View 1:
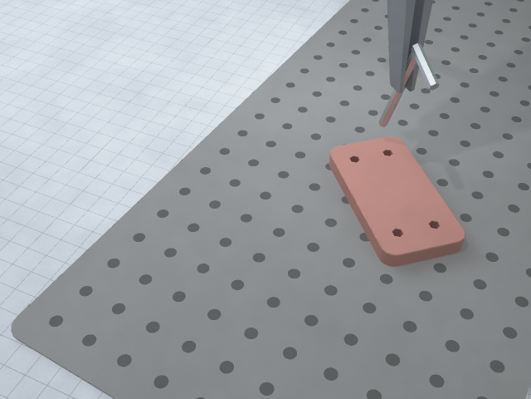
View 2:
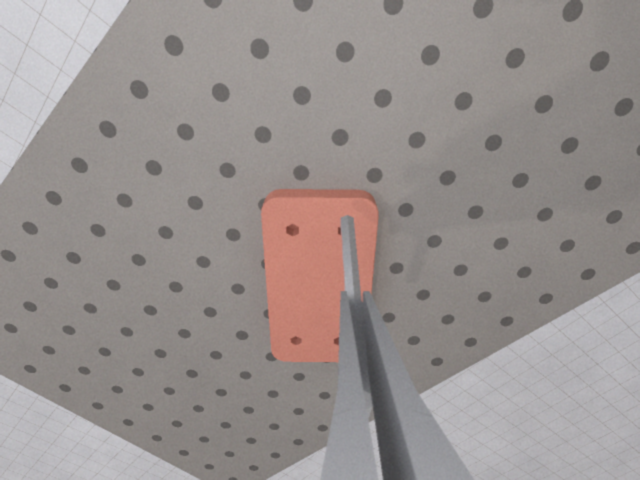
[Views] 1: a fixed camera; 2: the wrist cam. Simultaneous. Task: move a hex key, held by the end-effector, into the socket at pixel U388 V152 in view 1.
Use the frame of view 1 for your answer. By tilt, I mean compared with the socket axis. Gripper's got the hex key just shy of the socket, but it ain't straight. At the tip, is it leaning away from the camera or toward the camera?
Away

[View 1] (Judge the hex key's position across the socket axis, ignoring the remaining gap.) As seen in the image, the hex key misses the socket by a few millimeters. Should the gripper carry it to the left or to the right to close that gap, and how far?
To the right, 7.4 mm

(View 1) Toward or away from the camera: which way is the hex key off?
Away from the camera

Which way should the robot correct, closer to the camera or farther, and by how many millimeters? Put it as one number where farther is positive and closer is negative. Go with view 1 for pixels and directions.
-12.9 mm

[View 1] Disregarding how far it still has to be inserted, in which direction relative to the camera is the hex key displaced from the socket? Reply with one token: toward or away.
away

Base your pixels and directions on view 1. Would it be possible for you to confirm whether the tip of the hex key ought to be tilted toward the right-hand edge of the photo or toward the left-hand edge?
It ought to be tilted toward the right-hand edge.
